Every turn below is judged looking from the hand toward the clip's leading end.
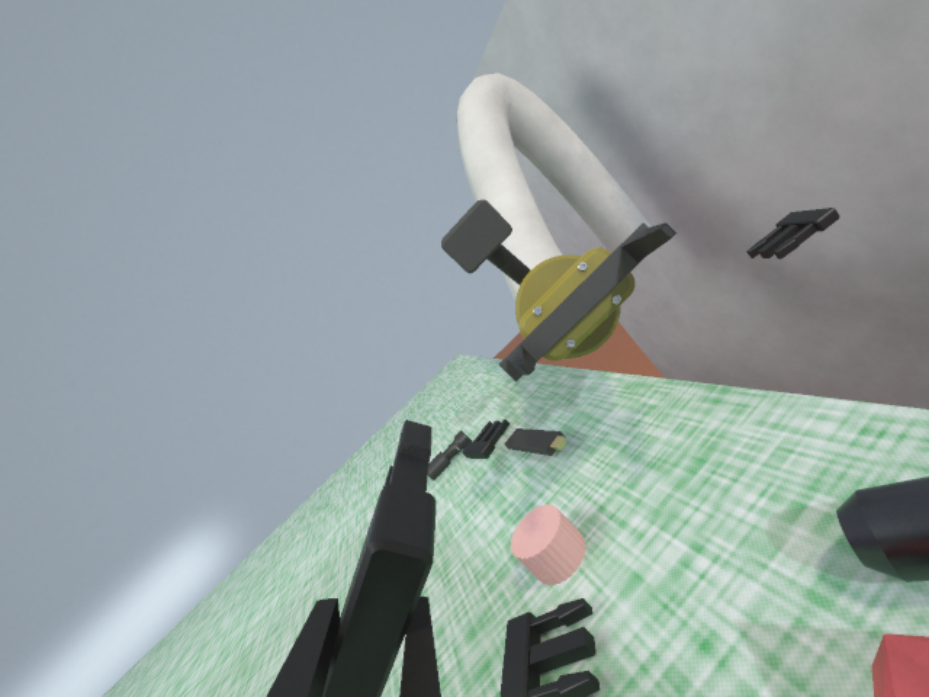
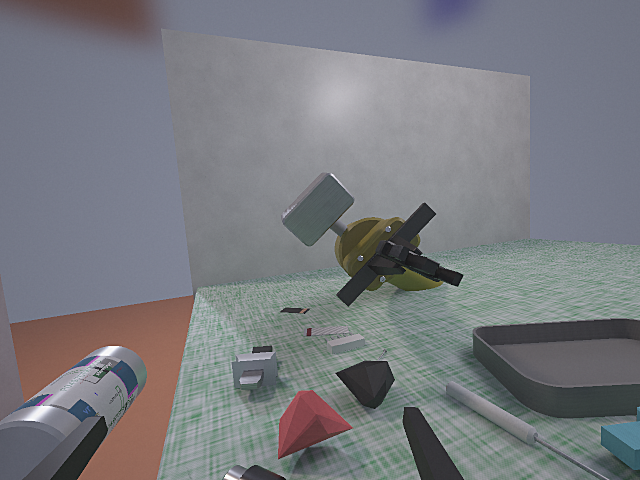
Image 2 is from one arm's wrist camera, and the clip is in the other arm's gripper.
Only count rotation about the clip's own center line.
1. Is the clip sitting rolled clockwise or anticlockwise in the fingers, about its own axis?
Clockwise

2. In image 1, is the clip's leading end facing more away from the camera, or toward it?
Away
